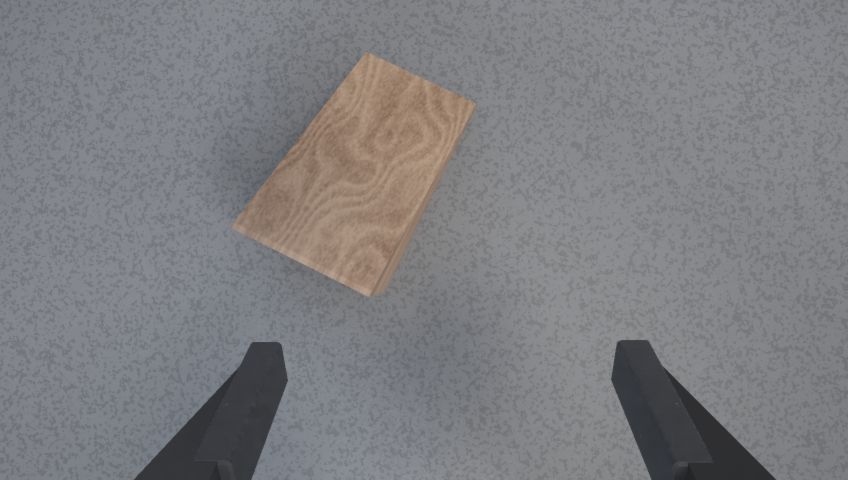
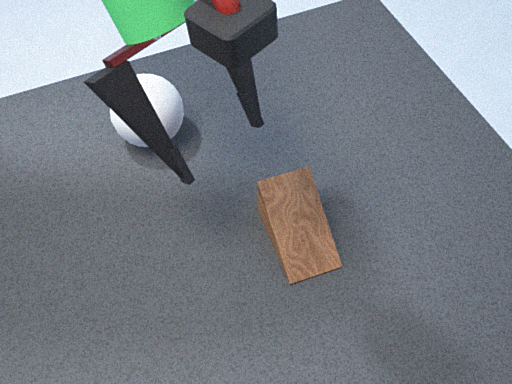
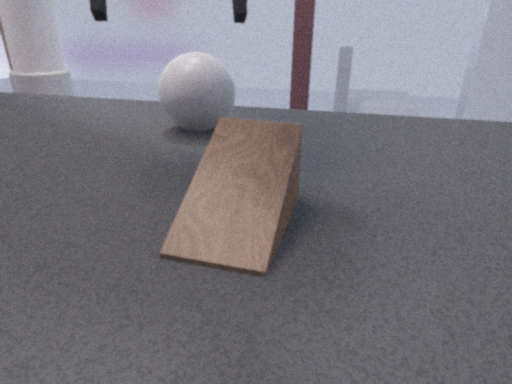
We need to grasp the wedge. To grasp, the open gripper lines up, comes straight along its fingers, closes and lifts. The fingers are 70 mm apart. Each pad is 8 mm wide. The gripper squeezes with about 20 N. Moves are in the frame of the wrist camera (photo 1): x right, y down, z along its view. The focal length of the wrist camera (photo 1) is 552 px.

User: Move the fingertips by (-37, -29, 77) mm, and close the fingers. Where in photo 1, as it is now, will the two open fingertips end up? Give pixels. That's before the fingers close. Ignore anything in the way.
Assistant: (234, 232) and (431, 230)

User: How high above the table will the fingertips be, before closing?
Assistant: 27 mm

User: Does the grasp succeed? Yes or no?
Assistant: Yes

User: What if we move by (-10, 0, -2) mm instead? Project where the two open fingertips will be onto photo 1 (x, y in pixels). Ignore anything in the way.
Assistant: (236, 363) and (568, 362)

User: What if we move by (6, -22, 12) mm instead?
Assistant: (324, 259) and (623, 255)

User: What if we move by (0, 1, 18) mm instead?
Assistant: (303, 351) and (588, 349)

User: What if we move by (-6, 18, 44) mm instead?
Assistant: (301, 389) and (538, 389)
